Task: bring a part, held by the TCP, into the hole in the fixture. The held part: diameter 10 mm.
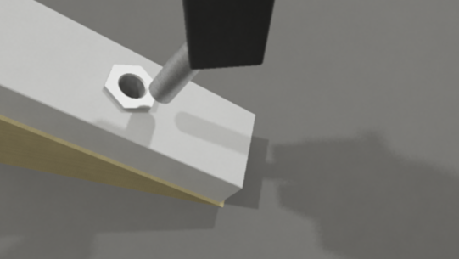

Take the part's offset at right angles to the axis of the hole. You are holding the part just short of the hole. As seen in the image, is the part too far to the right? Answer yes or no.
Yes
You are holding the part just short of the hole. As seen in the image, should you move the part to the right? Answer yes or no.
No
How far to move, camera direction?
3 mm away from the camera.
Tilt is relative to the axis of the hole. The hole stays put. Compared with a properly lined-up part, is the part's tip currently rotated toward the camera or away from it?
The tip is rotated 5° toward the camera.
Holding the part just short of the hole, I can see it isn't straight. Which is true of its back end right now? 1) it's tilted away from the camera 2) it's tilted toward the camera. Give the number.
1
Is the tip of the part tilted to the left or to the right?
The tip is tilted to the left.
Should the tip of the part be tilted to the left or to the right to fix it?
The tip should be tilted to the right.
